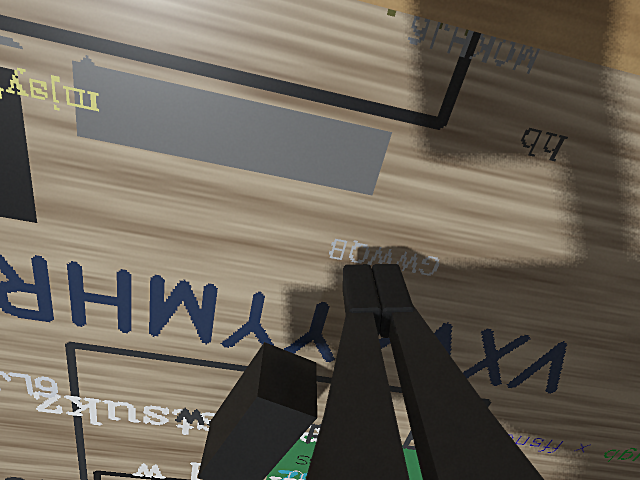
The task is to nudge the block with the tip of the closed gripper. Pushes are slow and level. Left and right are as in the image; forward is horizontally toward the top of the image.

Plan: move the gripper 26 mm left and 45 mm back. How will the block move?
It slides along with almost no turn.
